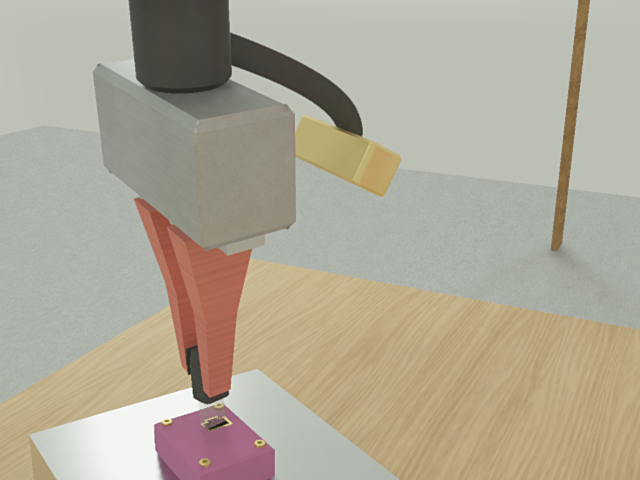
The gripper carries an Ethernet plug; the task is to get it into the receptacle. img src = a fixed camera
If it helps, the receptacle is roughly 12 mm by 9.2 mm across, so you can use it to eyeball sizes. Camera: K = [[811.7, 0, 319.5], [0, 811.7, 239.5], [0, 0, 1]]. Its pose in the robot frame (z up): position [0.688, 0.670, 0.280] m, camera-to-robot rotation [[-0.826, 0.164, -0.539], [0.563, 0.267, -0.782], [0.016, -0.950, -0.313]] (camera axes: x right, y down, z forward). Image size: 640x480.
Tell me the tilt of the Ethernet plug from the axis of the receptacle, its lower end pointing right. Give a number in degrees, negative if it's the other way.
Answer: 2

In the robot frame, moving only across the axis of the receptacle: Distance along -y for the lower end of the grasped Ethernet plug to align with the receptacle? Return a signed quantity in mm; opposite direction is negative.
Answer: 0.1

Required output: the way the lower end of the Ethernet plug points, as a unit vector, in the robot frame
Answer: [0.00, 0.07, -1.00]

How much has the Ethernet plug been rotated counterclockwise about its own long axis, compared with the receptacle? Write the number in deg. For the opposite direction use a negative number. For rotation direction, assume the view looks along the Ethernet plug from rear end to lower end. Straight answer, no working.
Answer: 11

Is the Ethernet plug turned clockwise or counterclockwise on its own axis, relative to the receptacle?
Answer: Counterclockwise

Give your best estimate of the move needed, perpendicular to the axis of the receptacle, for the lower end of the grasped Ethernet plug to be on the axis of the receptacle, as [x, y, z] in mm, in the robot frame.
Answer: [-2.2, -0.1, 0.0]

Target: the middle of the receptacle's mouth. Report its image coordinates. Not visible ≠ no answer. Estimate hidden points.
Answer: [216, 423]

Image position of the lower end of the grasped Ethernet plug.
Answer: [212, 423]

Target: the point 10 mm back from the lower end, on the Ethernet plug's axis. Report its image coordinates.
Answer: [211, 405]

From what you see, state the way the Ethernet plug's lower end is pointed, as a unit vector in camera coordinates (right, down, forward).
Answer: [0.03, 0.97, 0.26]

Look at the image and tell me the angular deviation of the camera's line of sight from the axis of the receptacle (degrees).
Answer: 59°

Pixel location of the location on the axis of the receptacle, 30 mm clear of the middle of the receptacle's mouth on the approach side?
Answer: [215, 372]

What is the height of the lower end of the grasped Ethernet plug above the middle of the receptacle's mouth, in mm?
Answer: 1.2 mm

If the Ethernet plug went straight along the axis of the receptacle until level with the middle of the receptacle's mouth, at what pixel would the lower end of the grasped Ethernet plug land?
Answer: [212, 425]
